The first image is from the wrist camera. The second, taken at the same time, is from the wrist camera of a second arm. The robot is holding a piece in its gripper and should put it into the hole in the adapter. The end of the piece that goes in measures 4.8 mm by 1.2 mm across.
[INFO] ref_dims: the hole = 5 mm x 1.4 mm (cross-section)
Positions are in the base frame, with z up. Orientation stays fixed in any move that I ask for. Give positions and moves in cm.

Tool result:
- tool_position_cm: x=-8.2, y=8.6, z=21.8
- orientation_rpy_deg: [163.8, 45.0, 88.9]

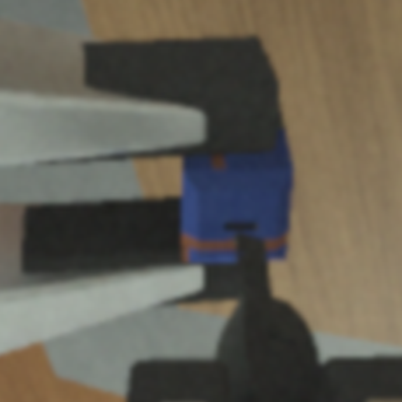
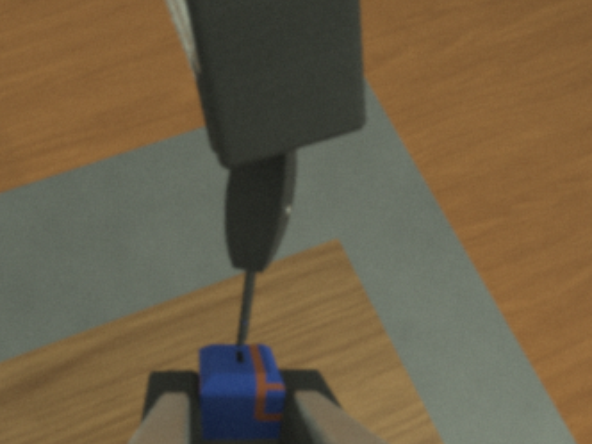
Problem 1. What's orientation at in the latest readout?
[163.8, 45.0, 88.9]
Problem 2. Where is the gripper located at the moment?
x=-8.2, y=8.6, z=21.8
